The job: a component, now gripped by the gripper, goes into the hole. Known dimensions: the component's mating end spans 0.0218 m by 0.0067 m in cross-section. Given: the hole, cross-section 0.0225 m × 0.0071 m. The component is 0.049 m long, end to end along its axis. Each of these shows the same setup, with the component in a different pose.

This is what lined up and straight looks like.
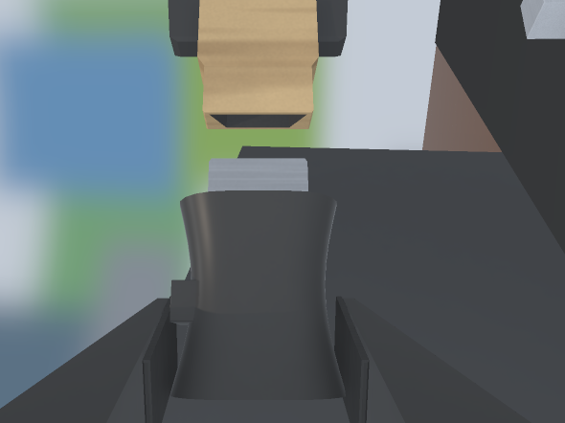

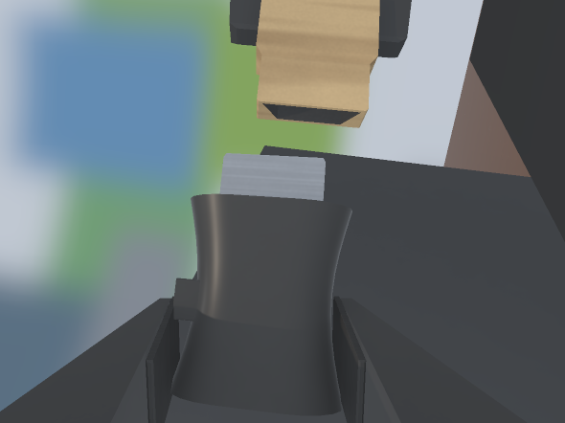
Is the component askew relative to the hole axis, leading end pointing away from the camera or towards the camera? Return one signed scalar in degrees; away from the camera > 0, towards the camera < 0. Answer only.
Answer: -7
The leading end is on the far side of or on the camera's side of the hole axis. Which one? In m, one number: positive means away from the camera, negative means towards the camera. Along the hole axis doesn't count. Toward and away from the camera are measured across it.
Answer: -0.0035
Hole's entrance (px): x=310, y=115

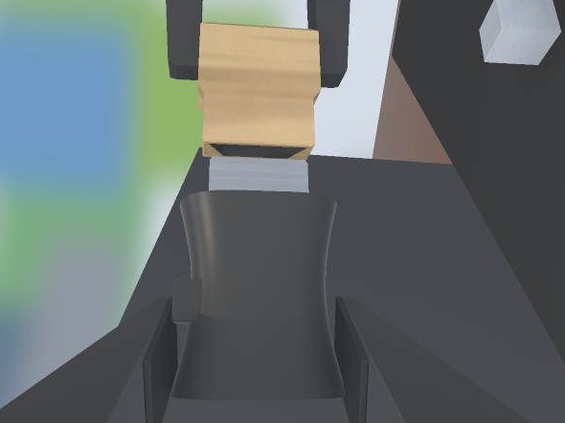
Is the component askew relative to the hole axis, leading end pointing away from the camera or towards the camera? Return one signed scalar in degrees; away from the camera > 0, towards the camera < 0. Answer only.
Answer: 0
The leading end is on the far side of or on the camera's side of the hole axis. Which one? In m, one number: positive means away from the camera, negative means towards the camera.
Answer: 0.0000
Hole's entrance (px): x=257, y=151

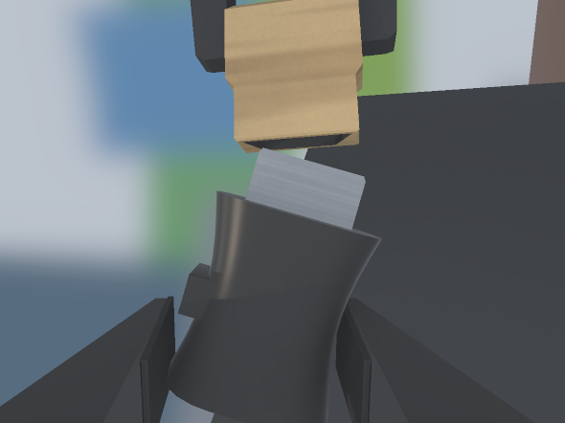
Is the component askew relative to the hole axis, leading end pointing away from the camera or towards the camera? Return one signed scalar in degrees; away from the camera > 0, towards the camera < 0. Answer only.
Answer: -11
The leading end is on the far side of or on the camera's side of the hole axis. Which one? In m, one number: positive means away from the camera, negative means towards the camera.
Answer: -0.0011
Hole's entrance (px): x=298, y=142

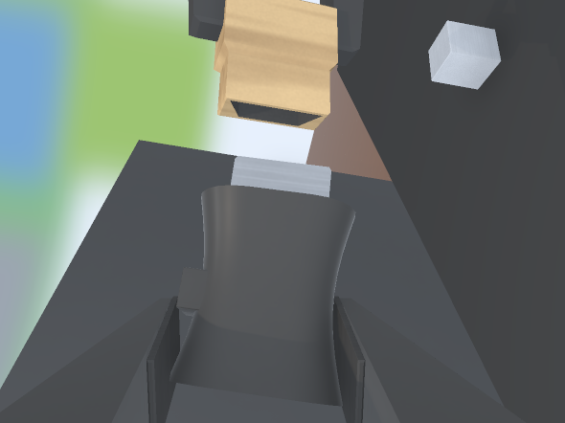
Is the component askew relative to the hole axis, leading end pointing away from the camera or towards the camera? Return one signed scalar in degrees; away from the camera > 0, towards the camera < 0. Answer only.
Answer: 2
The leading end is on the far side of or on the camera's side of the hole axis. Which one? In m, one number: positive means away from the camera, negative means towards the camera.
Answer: 0.0014
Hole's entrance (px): x=273, y=115

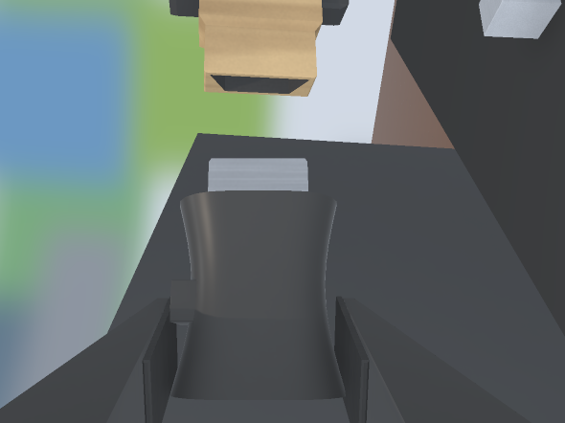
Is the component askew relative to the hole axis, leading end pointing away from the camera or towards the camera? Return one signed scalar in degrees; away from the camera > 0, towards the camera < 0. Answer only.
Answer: 1
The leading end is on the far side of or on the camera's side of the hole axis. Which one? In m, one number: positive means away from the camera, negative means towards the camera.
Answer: 0.0047
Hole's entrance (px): x=258, y=85

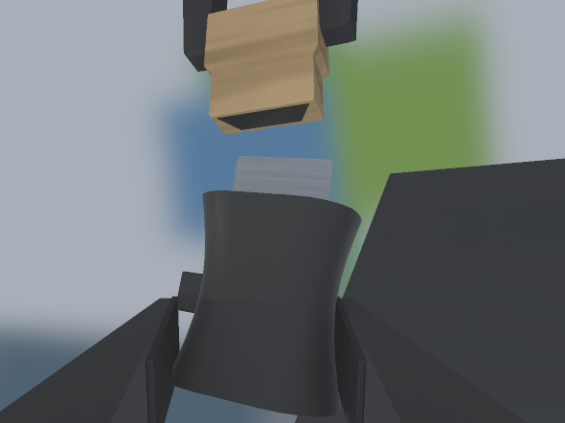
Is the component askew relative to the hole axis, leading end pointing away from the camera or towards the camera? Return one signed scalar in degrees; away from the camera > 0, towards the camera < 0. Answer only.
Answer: -8
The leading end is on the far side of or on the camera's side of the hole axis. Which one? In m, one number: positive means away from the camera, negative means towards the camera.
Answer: -0.0007
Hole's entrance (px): x=266, y=118

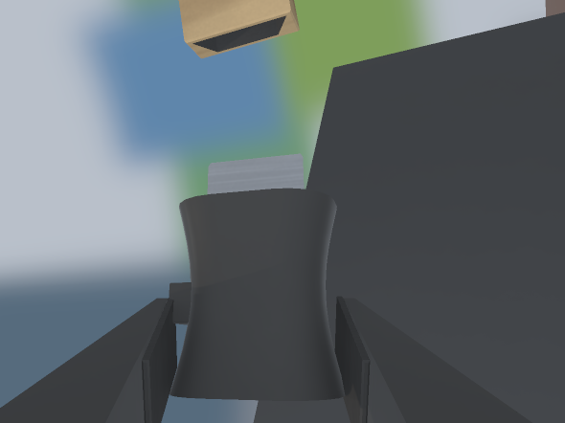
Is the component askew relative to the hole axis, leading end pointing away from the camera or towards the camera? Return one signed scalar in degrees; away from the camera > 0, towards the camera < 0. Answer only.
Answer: 7
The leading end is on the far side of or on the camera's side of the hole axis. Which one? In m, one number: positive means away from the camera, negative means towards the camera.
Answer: 0.0048
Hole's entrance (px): x=243, y=36
